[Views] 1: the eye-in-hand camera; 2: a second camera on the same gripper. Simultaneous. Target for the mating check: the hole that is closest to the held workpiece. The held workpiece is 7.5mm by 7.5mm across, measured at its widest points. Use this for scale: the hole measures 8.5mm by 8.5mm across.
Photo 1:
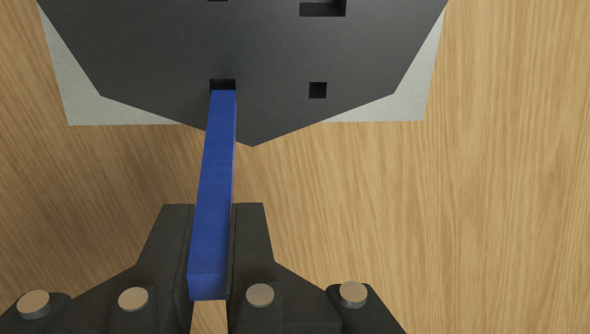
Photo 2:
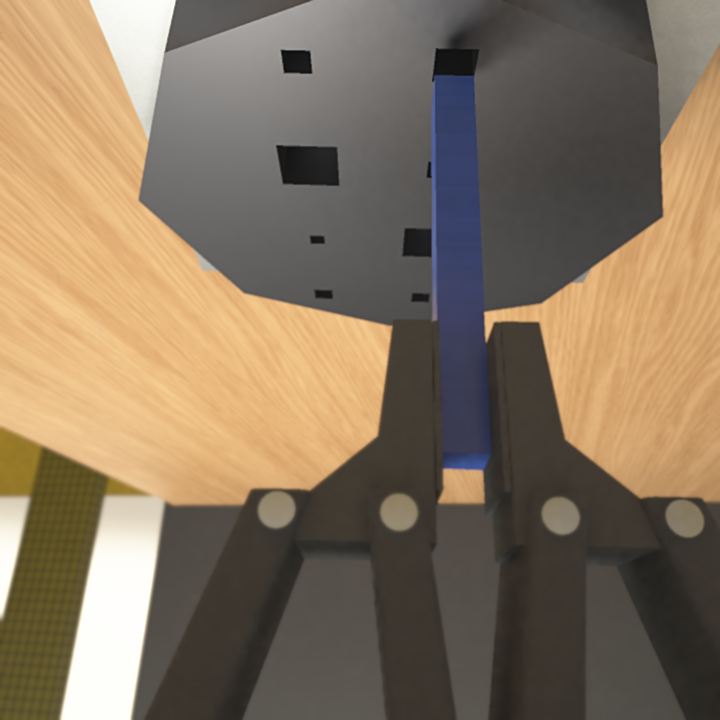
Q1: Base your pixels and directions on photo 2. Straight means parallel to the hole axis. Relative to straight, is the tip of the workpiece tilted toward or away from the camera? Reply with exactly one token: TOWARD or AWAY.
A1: AWAY

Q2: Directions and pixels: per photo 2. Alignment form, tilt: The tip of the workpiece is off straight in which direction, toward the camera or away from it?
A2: The tip is off straight by 3° away from the camera.

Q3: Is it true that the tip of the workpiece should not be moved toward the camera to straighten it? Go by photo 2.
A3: No

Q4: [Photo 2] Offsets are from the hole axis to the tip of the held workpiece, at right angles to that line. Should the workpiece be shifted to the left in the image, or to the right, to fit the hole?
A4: It should be shifted to the right.

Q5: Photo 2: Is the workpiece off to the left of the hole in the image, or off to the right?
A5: It's off to the left.
